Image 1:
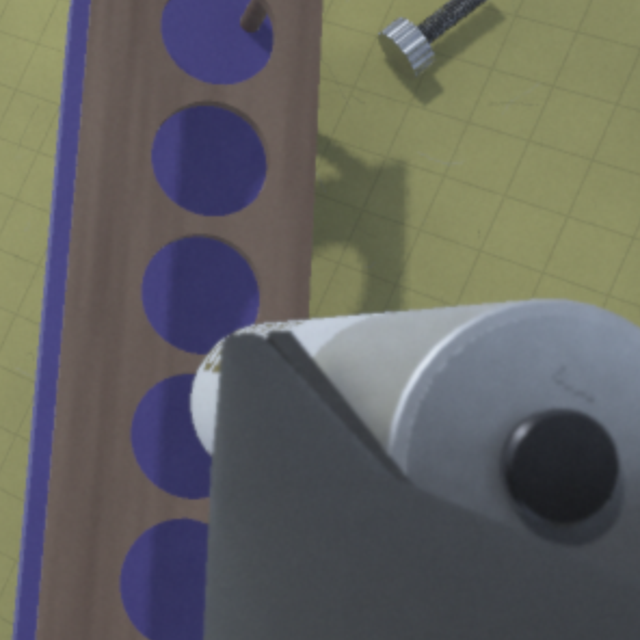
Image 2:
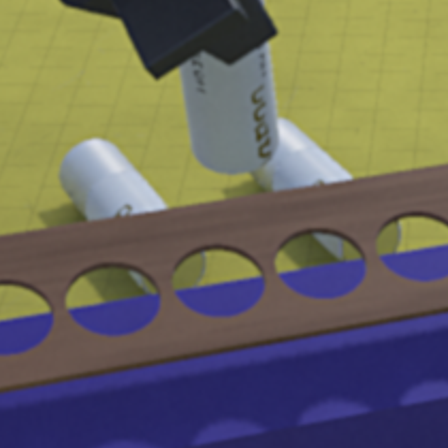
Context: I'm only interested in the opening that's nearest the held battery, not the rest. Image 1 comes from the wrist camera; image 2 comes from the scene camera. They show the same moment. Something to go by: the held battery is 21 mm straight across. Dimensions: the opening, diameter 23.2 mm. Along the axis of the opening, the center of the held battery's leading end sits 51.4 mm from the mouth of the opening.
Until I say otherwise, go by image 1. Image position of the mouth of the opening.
(193, 435)
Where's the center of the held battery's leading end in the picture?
(269, 402)
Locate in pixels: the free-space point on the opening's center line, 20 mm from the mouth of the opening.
(219, 427)
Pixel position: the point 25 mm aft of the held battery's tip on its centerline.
(328, 415)
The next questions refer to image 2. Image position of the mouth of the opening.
(218, 280)
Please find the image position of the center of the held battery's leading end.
(235, 141)
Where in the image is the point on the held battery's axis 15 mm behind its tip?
(229, 100)
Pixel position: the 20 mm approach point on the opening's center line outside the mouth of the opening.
(224, 229)
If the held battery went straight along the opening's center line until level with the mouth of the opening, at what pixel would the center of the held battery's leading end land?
(221, 277)
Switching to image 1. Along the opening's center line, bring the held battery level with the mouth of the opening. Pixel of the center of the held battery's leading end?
(189, 429)
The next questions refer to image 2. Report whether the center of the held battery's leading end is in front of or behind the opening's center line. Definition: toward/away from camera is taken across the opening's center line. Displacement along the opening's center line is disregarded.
Behind
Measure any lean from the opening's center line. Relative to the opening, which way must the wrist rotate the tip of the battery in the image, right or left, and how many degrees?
Left, 8.8 degrees
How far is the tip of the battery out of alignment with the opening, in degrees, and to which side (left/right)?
8.8 degrees, right
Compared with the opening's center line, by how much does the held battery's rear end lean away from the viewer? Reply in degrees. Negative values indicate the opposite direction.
-1.9
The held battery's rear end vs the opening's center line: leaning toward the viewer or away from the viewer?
Toward
